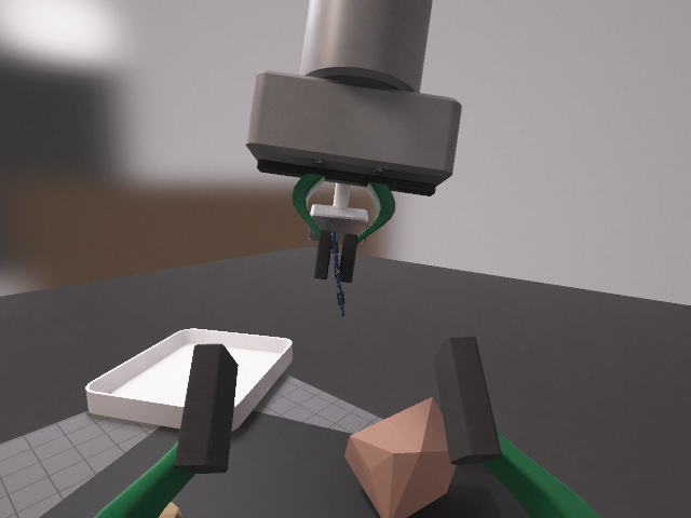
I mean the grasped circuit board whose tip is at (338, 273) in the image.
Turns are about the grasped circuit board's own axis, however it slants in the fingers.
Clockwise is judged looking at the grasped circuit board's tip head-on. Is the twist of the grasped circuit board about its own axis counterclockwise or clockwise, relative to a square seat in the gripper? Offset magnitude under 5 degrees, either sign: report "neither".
counterclockwise
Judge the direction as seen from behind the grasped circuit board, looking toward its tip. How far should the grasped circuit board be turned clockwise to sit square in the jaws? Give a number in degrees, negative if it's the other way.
-14.5
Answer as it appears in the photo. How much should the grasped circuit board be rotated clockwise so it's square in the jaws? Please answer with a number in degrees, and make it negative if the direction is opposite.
+14.5
